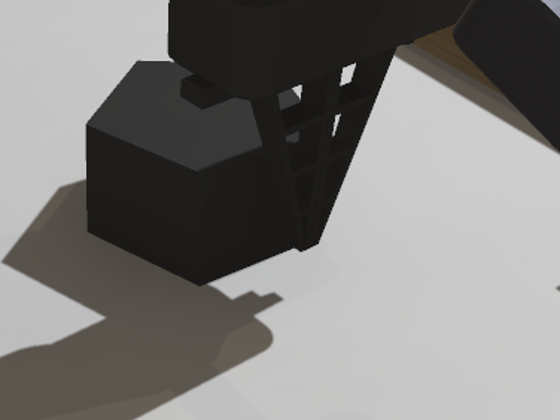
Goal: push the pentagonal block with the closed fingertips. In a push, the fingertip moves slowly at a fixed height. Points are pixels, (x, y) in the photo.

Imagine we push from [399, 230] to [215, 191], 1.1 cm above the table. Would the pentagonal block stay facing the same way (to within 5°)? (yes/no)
yes
